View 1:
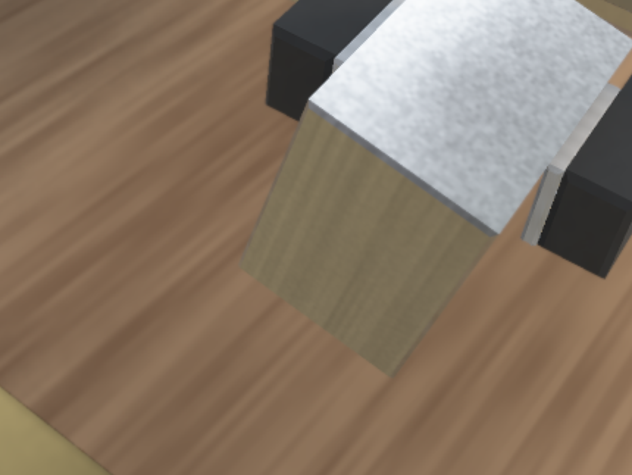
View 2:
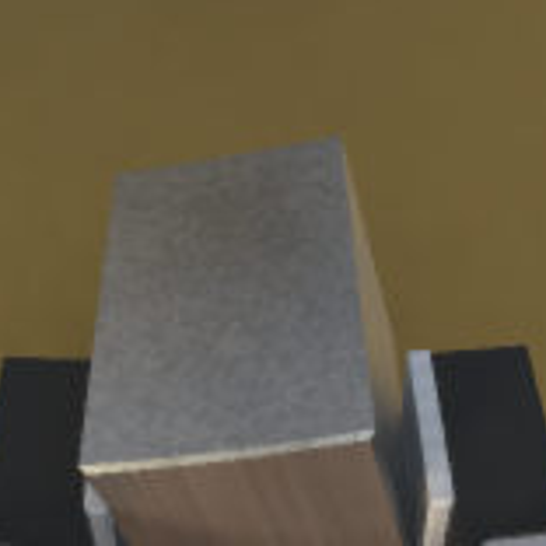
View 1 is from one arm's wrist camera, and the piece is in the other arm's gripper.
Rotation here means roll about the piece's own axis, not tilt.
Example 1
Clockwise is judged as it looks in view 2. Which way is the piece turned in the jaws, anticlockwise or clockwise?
Anticlockwise
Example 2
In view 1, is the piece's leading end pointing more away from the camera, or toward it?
Toward
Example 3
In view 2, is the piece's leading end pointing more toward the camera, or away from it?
Away
